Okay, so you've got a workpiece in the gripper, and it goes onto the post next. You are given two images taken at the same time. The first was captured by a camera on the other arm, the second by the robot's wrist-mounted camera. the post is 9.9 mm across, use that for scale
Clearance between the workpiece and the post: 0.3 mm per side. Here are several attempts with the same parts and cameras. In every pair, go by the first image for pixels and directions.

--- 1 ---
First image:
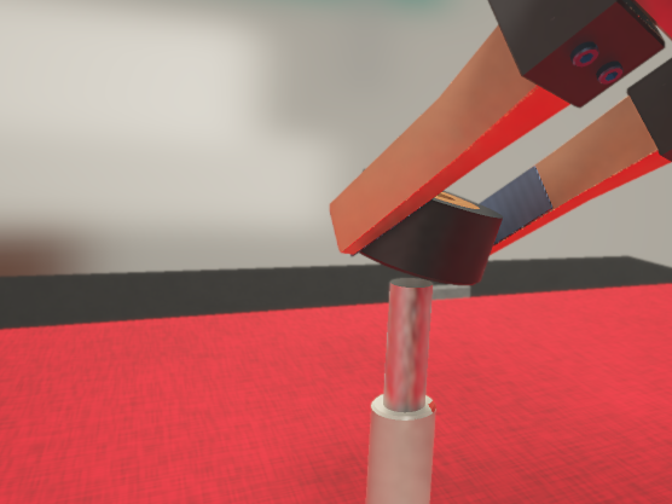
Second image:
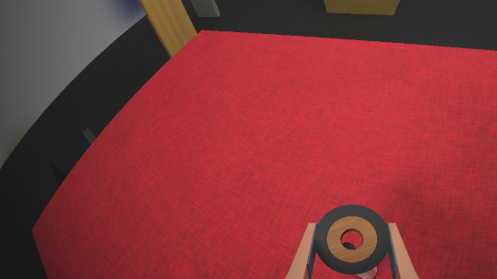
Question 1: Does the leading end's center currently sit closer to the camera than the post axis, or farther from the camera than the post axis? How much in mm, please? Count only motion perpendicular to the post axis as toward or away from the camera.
5.9 mm farther
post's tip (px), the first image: [411, 282]

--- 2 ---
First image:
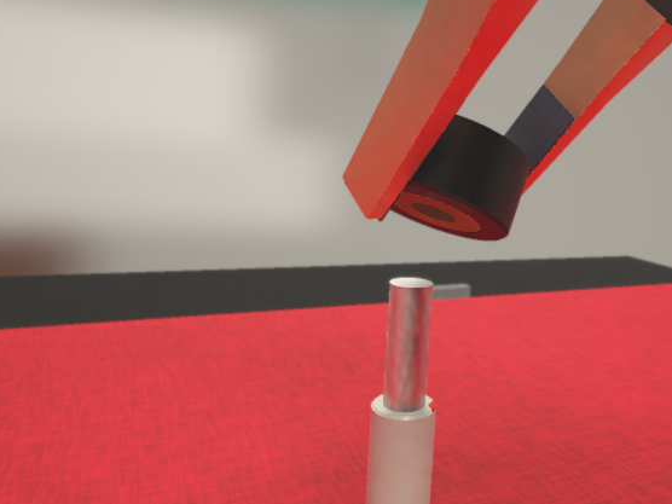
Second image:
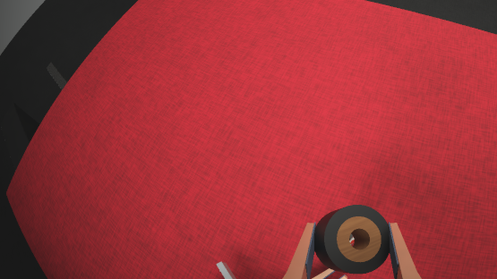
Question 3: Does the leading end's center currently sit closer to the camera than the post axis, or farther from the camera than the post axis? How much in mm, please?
3.6 mm closer
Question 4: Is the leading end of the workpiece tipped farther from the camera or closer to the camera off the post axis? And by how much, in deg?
20 degrees closer
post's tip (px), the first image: [411, 282]

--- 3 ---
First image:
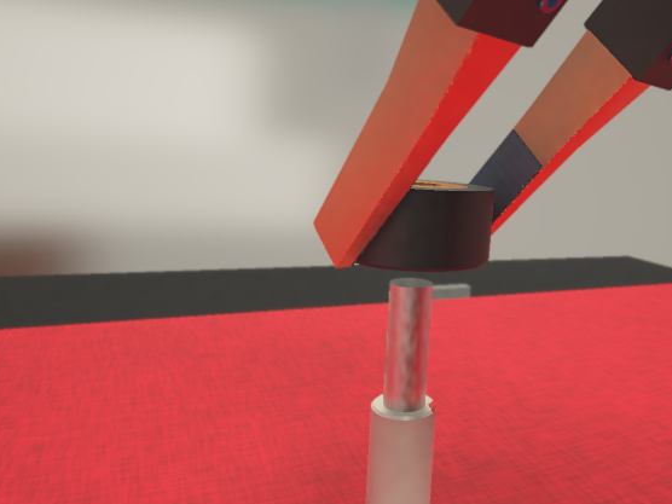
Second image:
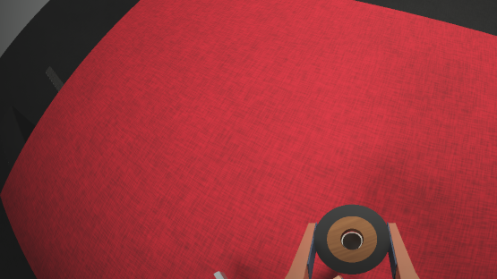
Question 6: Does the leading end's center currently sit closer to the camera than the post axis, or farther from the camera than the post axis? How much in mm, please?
0.0 mm
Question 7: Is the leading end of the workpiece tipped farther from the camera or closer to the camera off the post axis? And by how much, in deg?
0 degrees
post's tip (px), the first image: [411, 282]

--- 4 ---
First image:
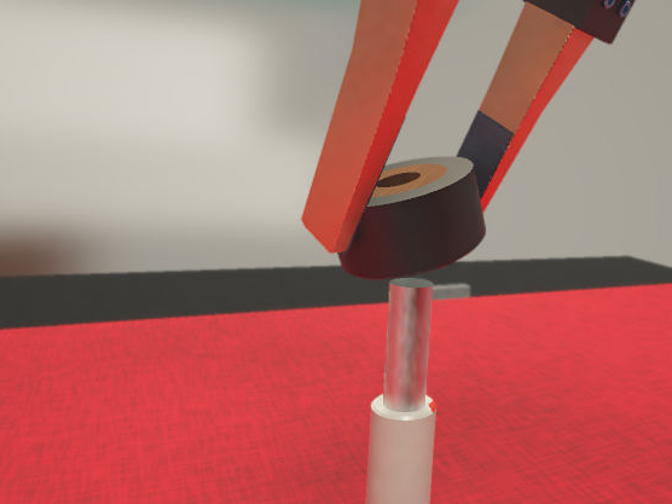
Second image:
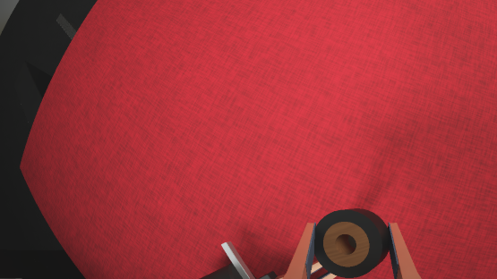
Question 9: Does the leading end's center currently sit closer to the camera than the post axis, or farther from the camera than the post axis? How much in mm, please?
4.0 mm farther
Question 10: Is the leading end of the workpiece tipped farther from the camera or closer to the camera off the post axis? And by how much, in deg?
12 degrees farther
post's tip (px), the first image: [411, 282]
